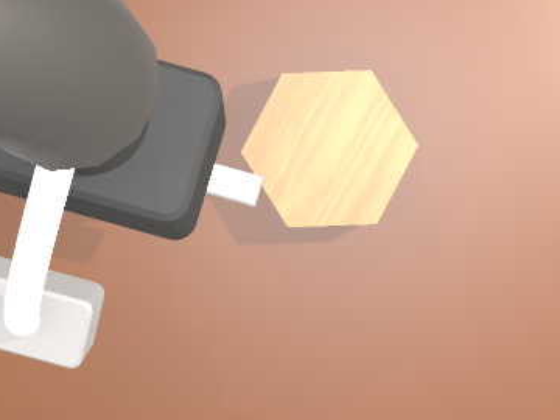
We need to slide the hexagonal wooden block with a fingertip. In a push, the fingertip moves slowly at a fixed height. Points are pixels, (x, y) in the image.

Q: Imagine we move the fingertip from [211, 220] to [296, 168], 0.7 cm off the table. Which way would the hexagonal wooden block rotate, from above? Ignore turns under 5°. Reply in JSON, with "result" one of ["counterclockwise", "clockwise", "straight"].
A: {"result": "straight"}
